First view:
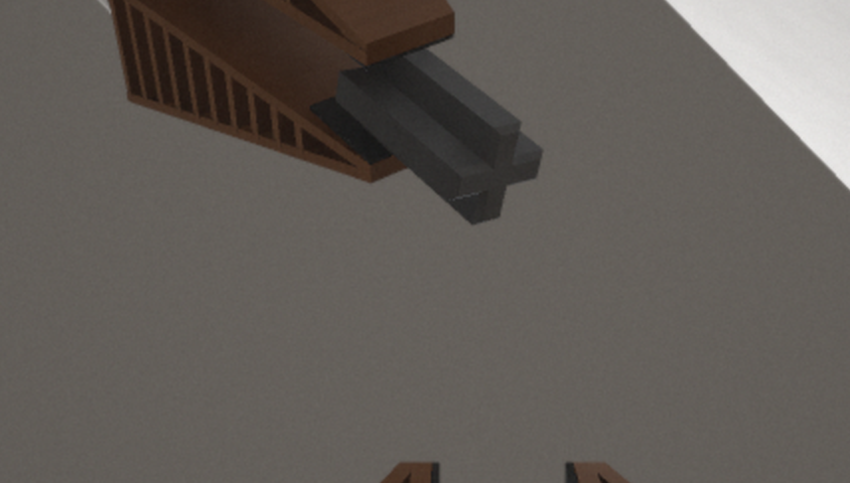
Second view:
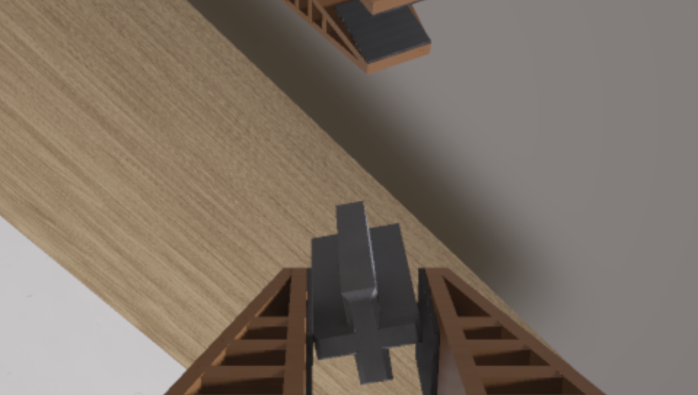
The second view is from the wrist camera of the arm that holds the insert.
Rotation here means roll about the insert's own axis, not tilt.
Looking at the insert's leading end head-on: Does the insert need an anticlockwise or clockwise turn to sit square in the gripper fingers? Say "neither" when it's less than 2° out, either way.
Anticlockwise

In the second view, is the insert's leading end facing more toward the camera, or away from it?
Away

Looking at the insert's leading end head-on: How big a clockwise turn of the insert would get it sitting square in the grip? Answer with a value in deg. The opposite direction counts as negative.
-11

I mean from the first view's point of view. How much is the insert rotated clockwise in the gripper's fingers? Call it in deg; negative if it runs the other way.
11
